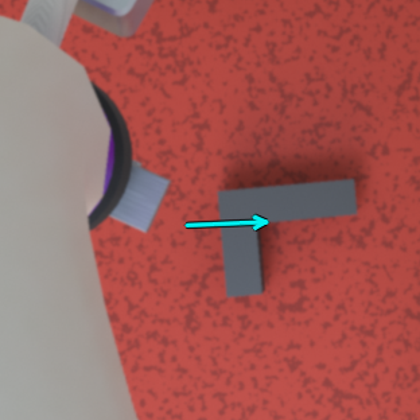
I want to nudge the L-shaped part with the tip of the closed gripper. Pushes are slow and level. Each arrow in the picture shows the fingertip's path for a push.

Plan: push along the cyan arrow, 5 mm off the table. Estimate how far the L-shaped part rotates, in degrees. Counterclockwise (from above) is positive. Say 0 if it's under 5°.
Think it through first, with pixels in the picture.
The push goes from (187, 225) to (265, 222).
In the picture, it goes mostly right.
The center of mass is at (273, 221).
The push's line passes through the center of mass.
Pushing right, through the center of mass, slides it with almost no turn.
Answer: 0
